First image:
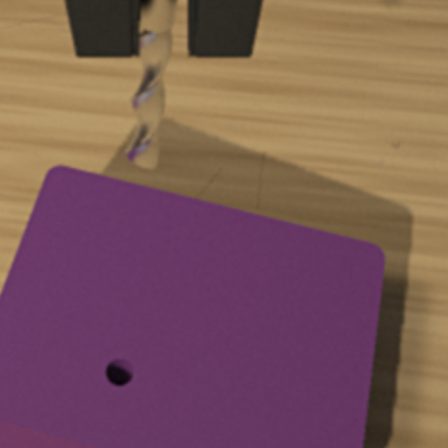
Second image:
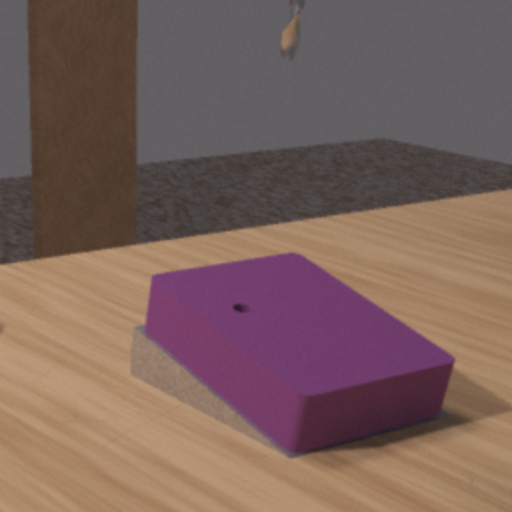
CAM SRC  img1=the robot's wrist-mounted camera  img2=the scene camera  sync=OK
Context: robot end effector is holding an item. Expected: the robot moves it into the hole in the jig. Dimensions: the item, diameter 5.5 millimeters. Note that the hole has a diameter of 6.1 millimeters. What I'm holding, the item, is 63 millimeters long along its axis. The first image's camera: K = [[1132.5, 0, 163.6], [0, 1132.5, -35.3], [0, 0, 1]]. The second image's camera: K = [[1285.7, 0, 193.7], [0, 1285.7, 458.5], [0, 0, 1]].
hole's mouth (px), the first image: (119, 372)
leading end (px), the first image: (141, 159)
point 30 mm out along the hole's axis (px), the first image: (126, 305)
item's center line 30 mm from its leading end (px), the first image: (153, 41)
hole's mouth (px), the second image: (241, 308)
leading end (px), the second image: (286, 57)
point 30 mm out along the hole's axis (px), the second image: (257, 220)
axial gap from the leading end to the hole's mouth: 80 mm
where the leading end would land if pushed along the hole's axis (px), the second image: (242, 308)
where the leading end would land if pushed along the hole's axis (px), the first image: (119, 372)
